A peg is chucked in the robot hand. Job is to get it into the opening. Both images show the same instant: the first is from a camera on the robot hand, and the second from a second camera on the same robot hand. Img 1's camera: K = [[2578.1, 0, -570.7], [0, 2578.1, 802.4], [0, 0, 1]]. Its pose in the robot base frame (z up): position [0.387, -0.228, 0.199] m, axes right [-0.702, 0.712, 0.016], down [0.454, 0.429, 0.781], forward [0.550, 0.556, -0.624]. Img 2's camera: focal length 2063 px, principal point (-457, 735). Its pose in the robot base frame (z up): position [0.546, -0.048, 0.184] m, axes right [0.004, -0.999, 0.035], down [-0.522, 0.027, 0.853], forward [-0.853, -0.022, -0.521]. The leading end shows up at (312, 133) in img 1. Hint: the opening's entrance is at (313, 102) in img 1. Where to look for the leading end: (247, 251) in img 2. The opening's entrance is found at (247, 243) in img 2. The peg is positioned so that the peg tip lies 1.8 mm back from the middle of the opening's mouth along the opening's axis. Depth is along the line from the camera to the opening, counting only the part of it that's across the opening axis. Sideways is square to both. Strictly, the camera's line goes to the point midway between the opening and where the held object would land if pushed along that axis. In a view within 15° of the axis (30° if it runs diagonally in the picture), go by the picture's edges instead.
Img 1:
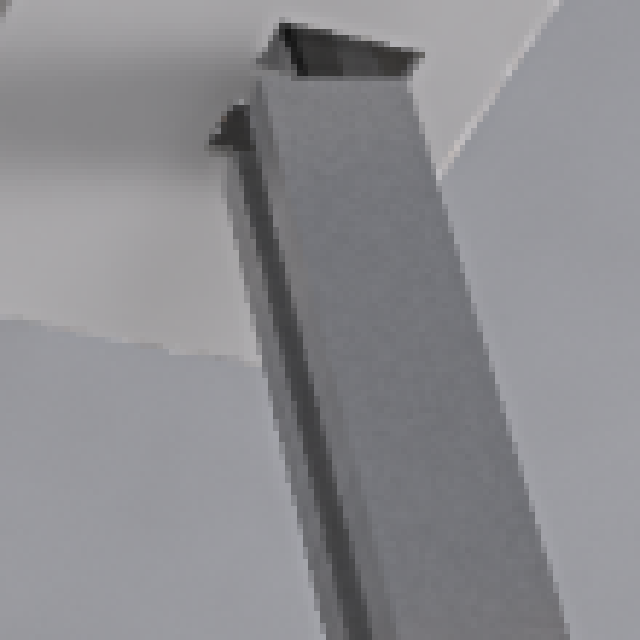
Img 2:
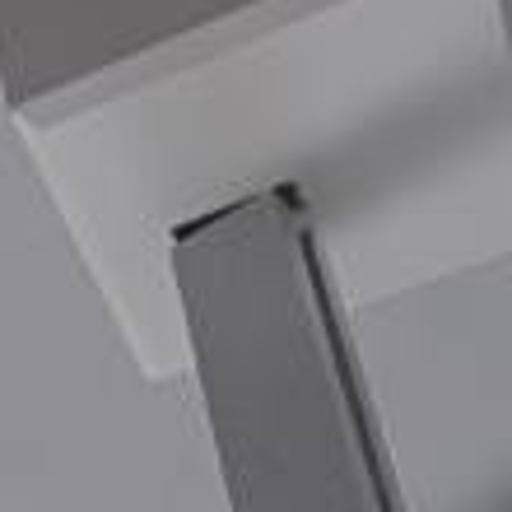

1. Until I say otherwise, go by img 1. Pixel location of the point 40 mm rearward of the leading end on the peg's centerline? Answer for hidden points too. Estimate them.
(438, 623)
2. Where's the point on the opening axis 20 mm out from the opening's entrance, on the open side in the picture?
(388, 303)
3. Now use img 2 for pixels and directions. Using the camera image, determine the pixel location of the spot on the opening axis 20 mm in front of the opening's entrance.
(301, 425)
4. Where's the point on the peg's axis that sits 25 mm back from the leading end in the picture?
(307, 467)
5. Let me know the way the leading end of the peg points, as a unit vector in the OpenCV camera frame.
[0.02, -0.80, 0.59]
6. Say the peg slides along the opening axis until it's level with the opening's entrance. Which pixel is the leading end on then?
(243, 235)
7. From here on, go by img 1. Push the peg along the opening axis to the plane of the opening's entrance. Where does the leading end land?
(306, 116)
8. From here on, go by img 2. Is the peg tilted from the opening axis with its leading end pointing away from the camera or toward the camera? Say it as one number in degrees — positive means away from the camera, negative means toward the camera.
+6
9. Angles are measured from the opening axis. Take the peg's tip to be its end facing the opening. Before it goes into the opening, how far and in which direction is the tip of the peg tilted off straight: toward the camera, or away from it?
6° away from the camera
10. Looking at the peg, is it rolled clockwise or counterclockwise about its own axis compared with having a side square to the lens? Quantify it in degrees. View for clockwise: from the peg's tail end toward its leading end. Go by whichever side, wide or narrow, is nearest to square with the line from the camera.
Counterclockwise, 18 deg
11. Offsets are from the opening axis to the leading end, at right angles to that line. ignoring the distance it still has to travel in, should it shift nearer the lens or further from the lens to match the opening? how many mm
further from the lens, 1.1 mm
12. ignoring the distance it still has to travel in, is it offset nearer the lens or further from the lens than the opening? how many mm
nearer the lens, 1.1 mm
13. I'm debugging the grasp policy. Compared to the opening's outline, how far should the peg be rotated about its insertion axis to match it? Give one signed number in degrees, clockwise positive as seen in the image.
14°
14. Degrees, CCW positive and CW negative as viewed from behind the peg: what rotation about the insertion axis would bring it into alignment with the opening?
-14°
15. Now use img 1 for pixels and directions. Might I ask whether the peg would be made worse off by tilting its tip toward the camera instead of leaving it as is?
Yes
